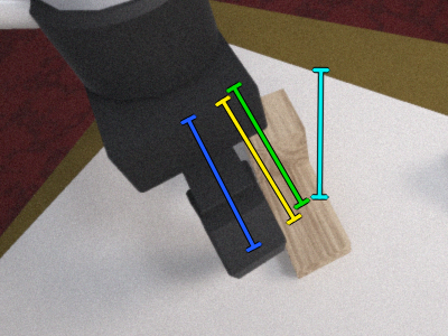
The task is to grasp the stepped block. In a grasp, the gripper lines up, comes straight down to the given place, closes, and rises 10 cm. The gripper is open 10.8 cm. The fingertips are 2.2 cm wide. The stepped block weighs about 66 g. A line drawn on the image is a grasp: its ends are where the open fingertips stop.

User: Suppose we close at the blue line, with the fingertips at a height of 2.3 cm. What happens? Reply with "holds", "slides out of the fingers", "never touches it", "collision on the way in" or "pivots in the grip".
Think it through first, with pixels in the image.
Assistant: Open fingertips: [188, 119] and [253, 247]
Way in: clear.
Between the pads: nothing. They close 1.0 cm to the side of it.
Answer: never touches it
